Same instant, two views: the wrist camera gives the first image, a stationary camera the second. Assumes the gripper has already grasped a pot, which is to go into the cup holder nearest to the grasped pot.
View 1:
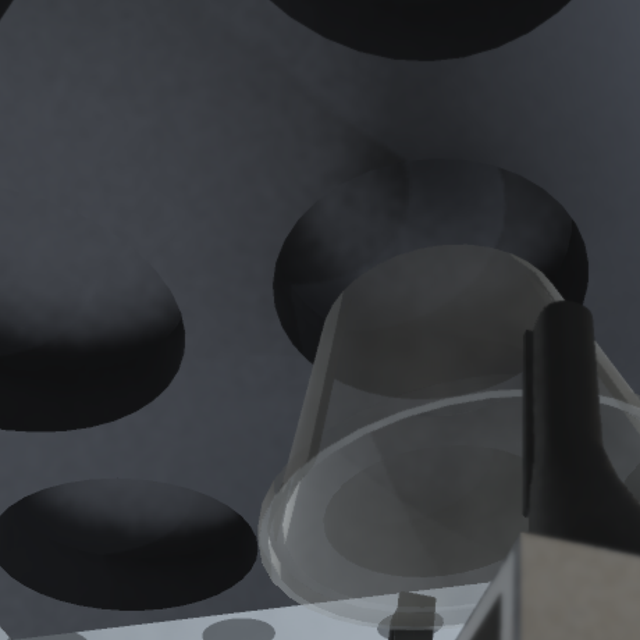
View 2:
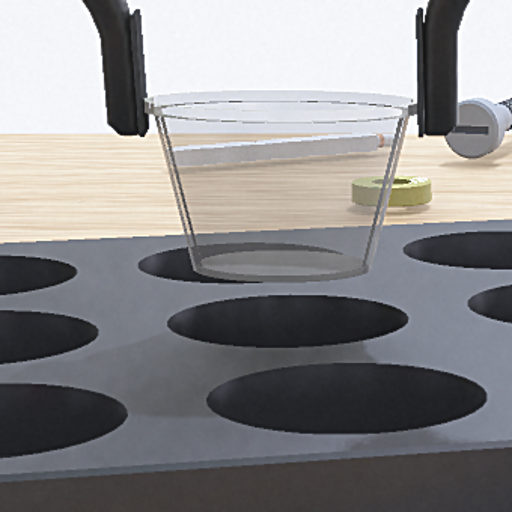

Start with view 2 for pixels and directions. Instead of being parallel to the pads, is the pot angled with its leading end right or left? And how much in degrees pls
1 degree left

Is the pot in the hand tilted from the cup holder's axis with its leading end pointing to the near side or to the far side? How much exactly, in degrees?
2 degrees to the near side

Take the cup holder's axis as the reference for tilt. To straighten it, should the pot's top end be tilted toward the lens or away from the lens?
Toward the lens, 2 degrees.
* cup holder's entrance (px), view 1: (435, 295)
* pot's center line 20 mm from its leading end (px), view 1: (469, 458)
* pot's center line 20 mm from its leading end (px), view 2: (282, 157)

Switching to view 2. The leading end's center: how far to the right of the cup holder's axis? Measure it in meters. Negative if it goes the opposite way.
-0.001

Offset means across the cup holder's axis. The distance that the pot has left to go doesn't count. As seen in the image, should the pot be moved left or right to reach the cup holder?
Right
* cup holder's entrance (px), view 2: (288, 319)
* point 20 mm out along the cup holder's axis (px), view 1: (451, 401)
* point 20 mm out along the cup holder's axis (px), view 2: (285, 211)
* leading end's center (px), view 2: (282, 268)
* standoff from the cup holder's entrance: 0.010 m
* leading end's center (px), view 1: (445, 339)

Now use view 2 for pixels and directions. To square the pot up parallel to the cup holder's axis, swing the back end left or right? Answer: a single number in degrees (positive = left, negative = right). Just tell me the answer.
1

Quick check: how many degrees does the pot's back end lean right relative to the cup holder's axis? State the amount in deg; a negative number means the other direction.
1
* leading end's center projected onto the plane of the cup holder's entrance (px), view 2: (283, 319)
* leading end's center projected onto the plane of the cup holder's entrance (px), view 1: (438, 291)

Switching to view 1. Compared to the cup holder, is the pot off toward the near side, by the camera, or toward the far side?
Toward the near side, 1 mm.

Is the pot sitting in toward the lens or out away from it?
in
